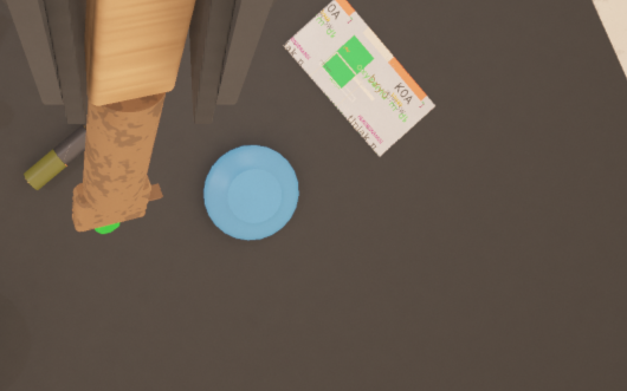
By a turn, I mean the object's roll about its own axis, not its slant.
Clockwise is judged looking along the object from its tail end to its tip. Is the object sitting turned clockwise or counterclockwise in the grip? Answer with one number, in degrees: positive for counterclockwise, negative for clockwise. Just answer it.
17
